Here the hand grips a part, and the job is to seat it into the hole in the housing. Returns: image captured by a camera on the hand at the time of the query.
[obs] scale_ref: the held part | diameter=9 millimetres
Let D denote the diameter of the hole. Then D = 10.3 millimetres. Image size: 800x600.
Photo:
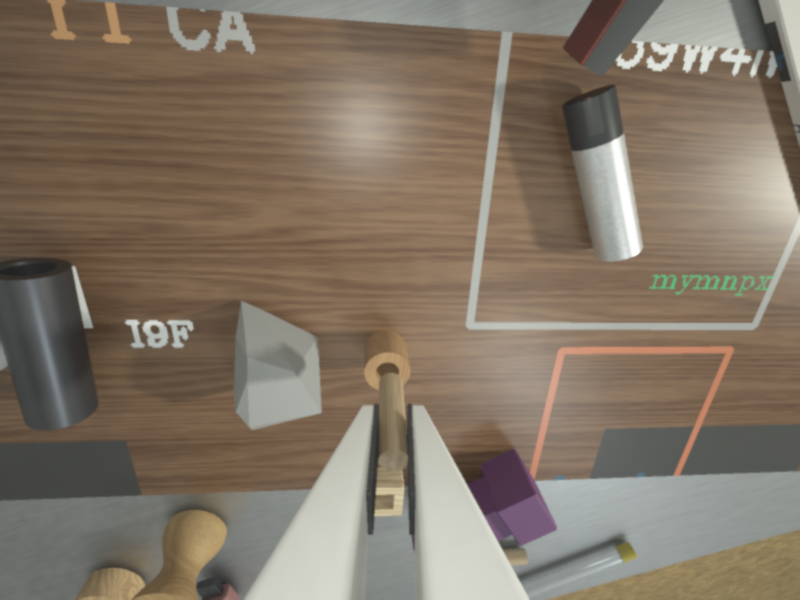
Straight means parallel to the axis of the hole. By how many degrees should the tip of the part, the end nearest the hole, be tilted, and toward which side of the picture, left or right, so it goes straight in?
3° to the left
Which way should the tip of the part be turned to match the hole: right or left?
Left
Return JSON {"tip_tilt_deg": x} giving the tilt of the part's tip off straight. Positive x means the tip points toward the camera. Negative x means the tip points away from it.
{"tip_tilt_deg": 2}
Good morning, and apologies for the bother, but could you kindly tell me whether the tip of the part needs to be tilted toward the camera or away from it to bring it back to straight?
Away
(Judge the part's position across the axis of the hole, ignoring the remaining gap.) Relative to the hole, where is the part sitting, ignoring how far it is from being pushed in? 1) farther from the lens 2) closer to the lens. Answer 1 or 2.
2
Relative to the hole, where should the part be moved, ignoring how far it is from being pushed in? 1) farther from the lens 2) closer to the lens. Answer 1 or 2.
1
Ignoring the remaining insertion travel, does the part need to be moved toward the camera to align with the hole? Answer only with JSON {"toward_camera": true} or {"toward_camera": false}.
{"toward_camera": false}
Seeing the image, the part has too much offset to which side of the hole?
The right
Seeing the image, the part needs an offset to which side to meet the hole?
The left
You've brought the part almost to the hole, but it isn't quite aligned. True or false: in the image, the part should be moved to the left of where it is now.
True
